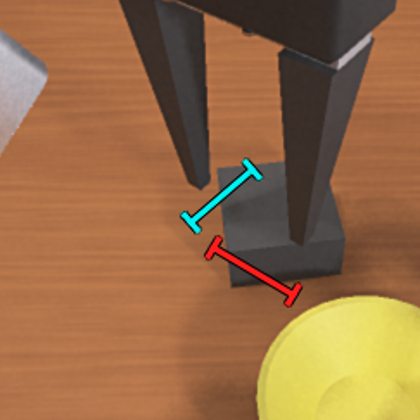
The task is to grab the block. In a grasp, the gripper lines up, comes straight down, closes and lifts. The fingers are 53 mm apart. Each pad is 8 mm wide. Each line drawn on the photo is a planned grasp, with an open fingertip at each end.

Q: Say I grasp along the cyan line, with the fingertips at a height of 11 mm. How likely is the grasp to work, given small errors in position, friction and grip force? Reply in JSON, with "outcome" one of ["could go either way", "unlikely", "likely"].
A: {"outcome": "unlikely"}
